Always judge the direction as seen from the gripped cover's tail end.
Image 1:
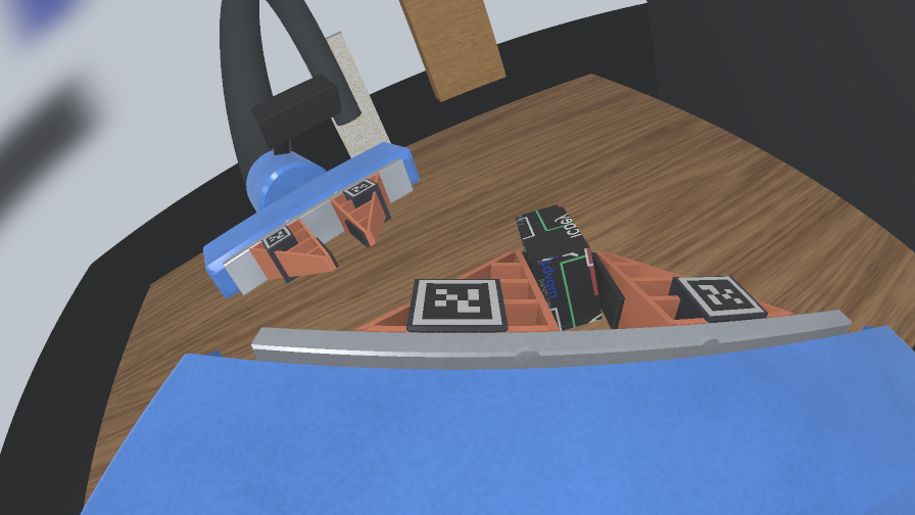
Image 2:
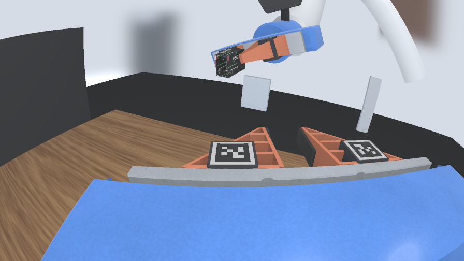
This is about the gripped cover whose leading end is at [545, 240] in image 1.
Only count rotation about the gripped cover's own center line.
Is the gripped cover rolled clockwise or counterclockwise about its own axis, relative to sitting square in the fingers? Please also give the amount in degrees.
18° counterclockwise
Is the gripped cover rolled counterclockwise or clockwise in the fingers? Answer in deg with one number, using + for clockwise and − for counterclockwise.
-18
